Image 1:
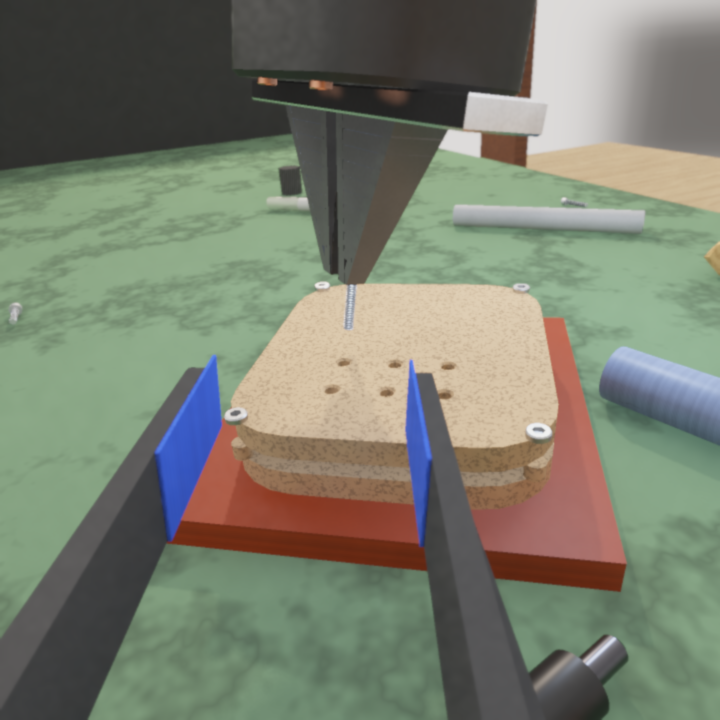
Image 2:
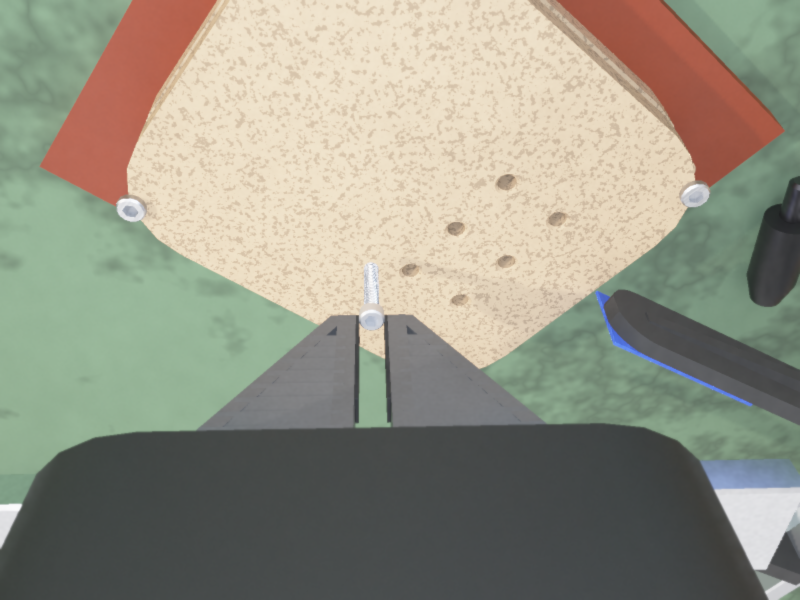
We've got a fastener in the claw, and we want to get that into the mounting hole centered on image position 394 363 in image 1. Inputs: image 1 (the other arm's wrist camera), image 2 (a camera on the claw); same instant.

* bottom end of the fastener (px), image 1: (348, 328)
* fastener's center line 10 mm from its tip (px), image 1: (350, 296)
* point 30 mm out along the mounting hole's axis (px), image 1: (389, 260)
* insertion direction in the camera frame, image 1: [0.07, 0.88, 0.48]
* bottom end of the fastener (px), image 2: (371, 268)
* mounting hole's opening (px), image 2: (456, 230)
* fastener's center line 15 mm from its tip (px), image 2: (371, 311)
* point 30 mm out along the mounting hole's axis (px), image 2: (470, 339)
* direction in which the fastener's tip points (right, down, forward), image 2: [-0.04, -0.58, 0.81]
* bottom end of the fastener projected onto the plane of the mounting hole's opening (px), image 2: (371, 250)
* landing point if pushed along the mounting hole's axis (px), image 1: (349, 345)

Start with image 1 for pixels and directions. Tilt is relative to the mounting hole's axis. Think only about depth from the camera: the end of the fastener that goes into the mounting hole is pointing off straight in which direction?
Toward the camera

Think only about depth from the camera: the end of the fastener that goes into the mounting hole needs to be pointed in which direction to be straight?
Away from the camera

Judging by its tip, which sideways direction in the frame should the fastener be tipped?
Right

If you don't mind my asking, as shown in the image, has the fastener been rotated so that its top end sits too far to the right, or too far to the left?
Its top end sits 9° too far to the right.

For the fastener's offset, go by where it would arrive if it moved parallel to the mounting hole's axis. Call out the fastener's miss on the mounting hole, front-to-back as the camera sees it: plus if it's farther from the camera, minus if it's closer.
+13 mm

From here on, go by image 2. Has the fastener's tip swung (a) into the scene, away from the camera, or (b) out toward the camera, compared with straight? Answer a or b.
a

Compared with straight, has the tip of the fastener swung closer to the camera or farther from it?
farther
